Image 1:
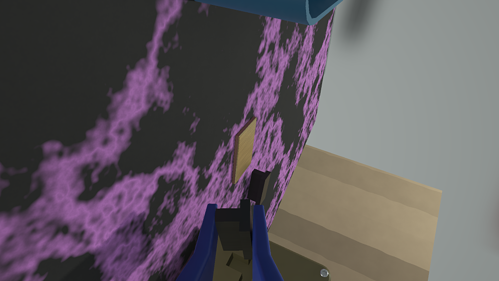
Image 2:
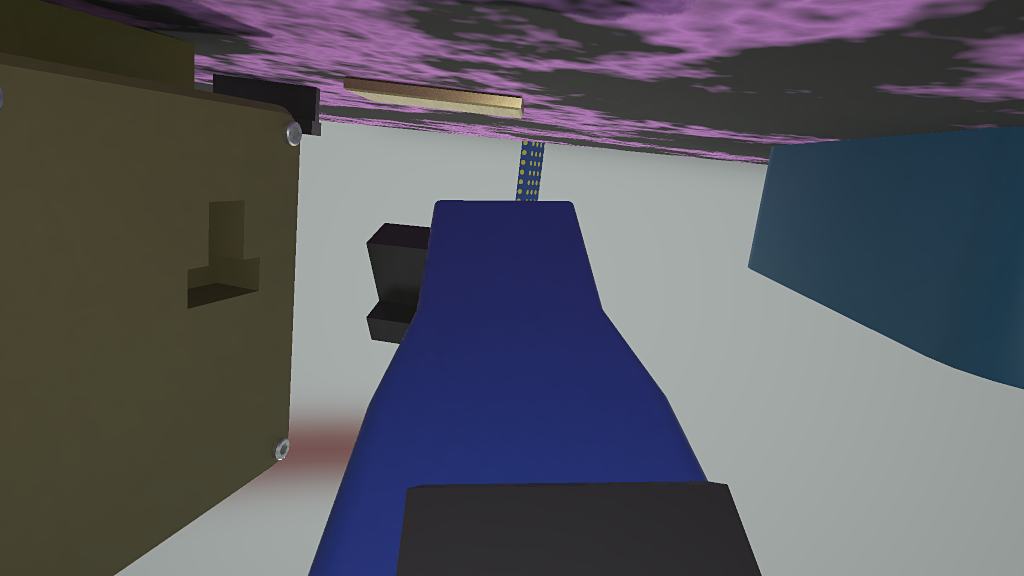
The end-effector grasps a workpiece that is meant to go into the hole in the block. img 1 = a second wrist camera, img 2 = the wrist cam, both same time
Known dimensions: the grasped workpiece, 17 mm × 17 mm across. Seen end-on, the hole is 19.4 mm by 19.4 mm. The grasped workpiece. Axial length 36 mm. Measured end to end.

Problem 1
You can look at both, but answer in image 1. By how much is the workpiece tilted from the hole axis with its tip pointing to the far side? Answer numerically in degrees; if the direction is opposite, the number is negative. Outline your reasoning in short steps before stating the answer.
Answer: Tip at [238, 244]
30 mm back along its center line: [233, 220]
If it were straight, that would be at [236, 221]
The difference has a component of 1.5 px to the far side
At about 1.87 px/mm, that's 1.5 / 1.87 = 0.8 mm
Its tail end leans asin(0.8 / 30) = 2° that way, so its tip points to the near side
So: -2
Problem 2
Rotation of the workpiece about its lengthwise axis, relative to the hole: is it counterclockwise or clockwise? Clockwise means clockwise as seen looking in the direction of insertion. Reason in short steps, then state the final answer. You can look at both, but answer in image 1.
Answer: Across its tip, its midline runs from [223, 244] to [253, 244]
Matched to the hole, that would run from [225, 238] to [251, 250]
So it's rolled about 25° counterclockwise
So: counterclockwise
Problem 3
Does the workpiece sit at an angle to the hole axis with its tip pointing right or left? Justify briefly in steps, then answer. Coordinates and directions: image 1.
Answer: Tip at [238, 244]
30 mm back along its center line: [233, 220]
If it were straight, that would be at [236, 221]
The difference has a component of 2.4 px left
At about 2.02 px/mm, that's 2.4 / 2.02 = 1.2 mm
Its tail end leans asin(1.2 / 30) = 2° that way, so its tip points right
So: right
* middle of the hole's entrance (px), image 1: [242, 264]
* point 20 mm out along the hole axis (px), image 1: [241, 254]
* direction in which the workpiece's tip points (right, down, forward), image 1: [0.06, 0.67, 0.74]
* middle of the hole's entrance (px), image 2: [226, 251]
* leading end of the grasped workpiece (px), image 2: [384, 273]
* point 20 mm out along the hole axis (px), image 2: [316, 266]
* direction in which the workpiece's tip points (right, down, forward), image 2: [-0.96, -0.12, 0.26]
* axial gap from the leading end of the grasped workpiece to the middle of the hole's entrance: 34.0 mm
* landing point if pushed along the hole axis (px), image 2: [226, 246]
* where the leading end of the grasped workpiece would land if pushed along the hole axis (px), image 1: [240, 264]
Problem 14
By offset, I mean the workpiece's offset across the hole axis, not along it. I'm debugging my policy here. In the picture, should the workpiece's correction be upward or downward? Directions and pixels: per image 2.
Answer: Downward
